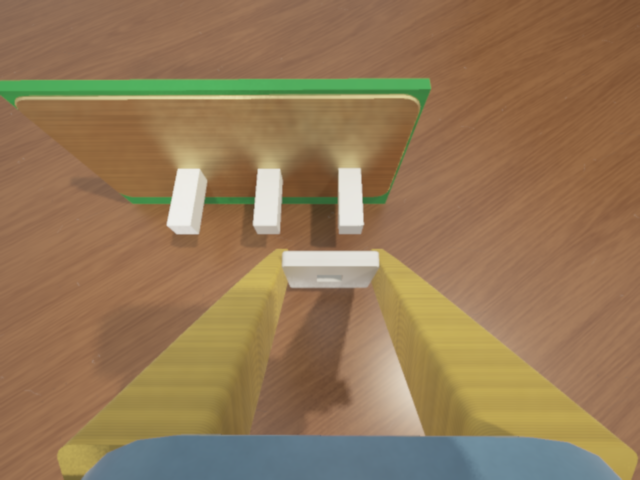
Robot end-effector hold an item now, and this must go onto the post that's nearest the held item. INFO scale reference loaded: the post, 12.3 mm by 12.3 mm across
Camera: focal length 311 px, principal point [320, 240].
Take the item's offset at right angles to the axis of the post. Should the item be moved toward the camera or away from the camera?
away from the camera
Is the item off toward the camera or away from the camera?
toward the camera
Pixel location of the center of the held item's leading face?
[329, 264]
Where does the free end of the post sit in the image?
[350, 229]
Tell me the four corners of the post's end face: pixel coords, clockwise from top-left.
[339, 225], [363, 225], [360, 234], [338, 234]
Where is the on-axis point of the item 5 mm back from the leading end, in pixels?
[329, 274]
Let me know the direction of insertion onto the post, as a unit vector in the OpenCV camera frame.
[0.00, -0.93, 0.36]
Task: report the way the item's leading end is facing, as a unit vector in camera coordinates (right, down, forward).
[0.00, -0.93, 0.36]
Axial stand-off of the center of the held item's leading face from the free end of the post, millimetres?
21 mm
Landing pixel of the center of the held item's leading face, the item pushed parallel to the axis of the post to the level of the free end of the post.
[329, 228]
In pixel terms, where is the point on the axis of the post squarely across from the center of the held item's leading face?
[351, 266]
